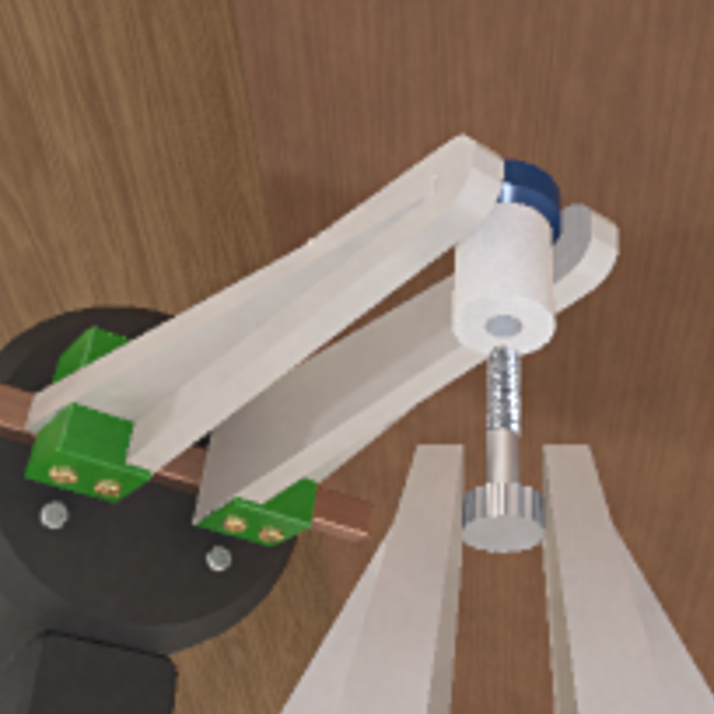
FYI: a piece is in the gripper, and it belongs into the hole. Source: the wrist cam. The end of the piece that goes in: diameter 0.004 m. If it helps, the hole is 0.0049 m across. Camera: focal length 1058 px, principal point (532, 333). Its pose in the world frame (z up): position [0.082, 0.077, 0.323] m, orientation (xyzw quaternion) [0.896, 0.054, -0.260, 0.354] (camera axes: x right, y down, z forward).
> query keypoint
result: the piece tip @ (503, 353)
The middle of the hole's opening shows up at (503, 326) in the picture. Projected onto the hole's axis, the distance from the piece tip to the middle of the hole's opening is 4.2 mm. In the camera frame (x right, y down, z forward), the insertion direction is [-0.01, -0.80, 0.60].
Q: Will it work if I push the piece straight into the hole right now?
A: Yes. It's lined up and straight, so push it straight in.
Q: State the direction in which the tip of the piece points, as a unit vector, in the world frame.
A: [-0.49, 0.20, -0.85]
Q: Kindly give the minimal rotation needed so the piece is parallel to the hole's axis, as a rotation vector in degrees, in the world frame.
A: [0, 0, 0]
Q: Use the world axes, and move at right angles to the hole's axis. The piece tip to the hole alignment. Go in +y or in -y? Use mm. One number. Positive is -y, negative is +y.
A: 0
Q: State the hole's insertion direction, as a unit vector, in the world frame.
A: [-0.49, 0.20, -0.85]
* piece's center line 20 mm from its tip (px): (503, 496)
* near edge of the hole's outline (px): (503, 315)
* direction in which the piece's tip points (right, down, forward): [-0.01, -0.80, 0.60]
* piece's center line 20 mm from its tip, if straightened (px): (503, 496)
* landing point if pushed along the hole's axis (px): (503, 326)
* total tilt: 0°
